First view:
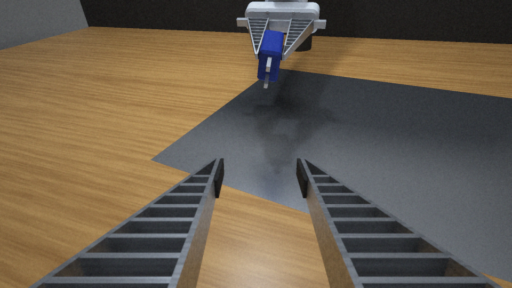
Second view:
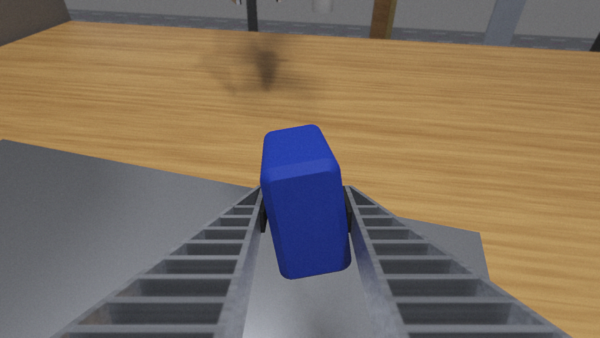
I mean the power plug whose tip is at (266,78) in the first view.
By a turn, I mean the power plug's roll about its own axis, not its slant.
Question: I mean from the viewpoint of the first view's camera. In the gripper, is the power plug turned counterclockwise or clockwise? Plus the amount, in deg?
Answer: 9° clockwise
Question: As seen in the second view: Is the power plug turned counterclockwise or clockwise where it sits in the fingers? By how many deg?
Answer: 9° counterclockwise
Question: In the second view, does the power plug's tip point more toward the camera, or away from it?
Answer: Away
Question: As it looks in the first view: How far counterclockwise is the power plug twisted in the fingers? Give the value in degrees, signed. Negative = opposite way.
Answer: -9
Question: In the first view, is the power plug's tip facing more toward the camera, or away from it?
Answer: Toward
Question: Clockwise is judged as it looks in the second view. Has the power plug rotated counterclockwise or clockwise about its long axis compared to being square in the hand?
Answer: Counterclockwise
